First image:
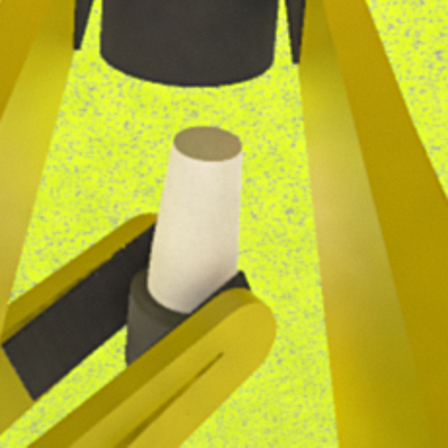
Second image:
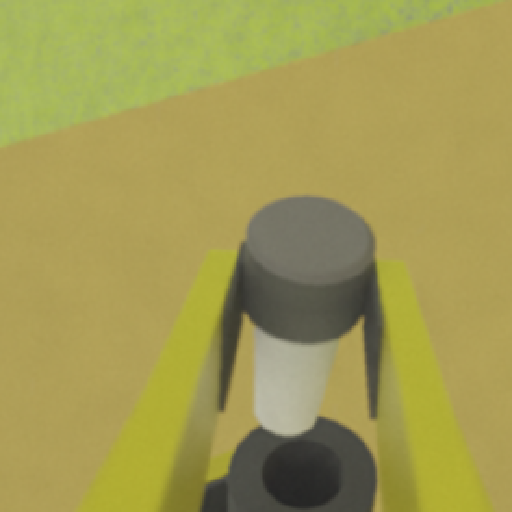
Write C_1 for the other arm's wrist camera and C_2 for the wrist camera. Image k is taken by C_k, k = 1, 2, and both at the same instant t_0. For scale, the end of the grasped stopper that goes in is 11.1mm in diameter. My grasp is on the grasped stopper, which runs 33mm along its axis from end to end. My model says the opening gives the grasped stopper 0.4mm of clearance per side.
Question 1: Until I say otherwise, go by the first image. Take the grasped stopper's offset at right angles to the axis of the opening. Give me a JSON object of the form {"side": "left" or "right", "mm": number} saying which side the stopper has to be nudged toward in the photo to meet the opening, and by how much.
{"side": "left", "mm": 3.4}
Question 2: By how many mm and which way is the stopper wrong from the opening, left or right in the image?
3.4 mm right
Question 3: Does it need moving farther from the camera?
Yes.
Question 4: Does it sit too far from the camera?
No.
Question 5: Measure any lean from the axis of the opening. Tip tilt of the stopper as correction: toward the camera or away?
As correction, the tip should be tilted 3.1° away from the camera.
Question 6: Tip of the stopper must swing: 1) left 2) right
1
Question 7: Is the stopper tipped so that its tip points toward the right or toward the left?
Its tip points toward the right.
